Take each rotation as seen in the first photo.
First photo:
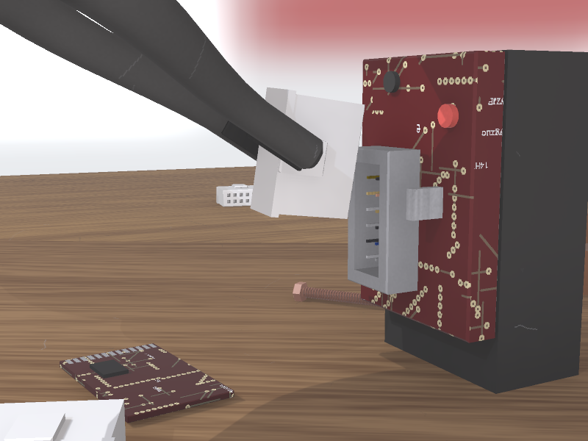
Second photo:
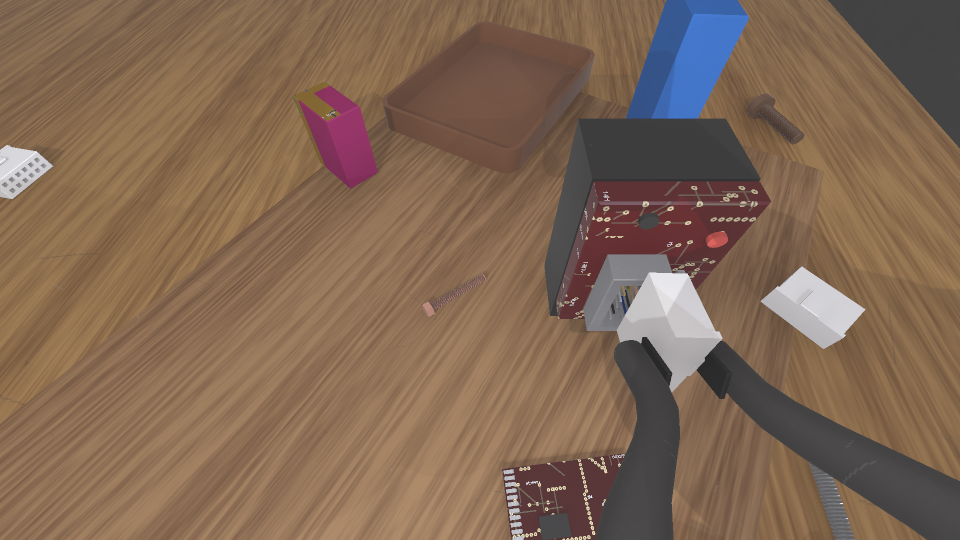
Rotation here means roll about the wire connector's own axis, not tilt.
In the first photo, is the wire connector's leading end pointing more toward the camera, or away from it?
away

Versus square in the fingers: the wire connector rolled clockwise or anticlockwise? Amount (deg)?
3.3° clockwise
